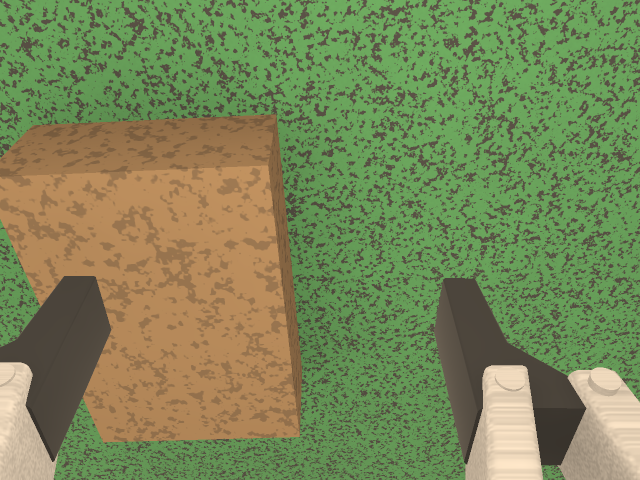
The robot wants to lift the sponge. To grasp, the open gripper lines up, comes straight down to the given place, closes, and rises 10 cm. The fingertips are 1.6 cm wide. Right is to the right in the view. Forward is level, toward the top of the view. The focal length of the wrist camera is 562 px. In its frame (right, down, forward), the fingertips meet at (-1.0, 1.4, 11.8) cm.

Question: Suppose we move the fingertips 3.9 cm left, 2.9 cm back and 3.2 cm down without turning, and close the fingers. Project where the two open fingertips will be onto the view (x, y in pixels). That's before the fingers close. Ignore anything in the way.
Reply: (24, 305) and (269, 306)

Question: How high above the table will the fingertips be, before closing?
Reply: 1.4 cm

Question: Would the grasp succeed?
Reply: No.
